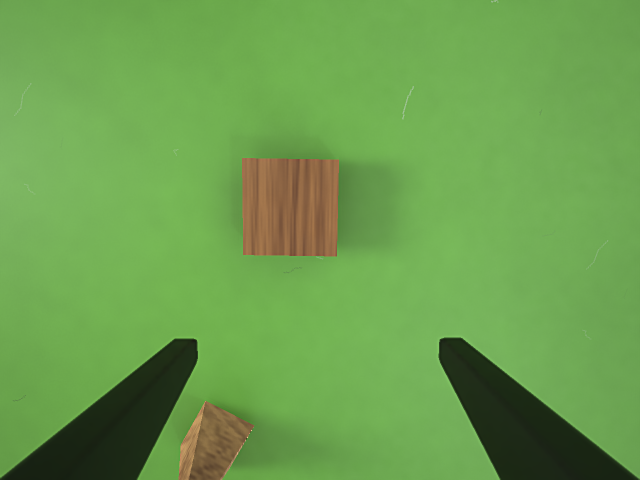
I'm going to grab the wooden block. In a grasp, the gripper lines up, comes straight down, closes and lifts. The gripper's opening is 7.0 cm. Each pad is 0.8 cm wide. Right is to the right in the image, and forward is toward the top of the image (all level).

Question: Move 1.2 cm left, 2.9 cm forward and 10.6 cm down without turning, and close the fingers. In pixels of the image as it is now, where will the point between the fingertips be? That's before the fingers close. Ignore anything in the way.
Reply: [294, 212]

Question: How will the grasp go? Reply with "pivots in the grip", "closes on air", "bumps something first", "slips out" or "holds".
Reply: holds
